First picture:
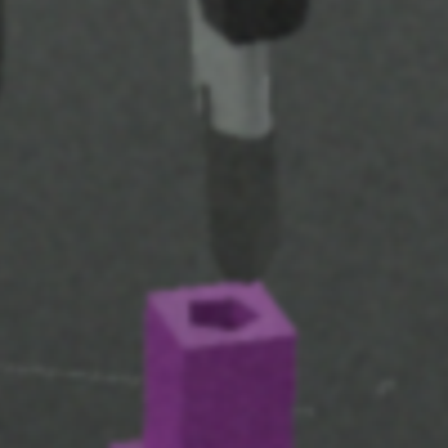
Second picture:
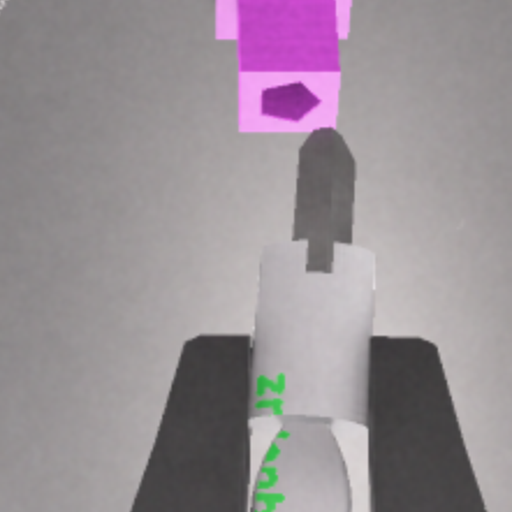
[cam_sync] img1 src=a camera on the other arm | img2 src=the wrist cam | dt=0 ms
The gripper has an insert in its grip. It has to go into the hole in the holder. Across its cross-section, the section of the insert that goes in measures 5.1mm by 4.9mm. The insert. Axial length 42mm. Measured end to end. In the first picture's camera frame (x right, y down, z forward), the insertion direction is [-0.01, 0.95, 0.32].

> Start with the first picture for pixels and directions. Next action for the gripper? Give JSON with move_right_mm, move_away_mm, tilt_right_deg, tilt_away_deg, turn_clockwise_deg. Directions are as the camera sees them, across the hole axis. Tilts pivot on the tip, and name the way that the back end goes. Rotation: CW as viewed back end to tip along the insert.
{"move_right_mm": -1.6, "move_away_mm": 2.8, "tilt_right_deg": 5, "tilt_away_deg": -4, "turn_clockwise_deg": 2}

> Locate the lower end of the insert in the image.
(243, 279)

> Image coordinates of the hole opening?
(221, 313)

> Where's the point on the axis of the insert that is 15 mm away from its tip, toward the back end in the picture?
(231, 77)

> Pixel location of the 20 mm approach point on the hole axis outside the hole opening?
(227, 54)

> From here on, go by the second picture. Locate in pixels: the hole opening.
(288, 102)

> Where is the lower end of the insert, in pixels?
(326, 134)

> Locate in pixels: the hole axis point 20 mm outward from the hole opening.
(296, 292)

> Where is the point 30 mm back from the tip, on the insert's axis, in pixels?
(305, 454)

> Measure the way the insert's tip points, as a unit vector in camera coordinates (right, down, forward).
[0.08, -0.80, 0.59]

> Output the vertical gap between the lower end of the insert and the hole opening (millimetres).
4.1 mm

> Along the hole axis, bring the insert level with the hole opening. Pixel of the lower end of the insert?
(324, 98)

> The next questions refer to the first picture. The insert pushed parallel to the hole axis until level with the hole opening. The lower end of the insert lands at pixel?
(242, 332)
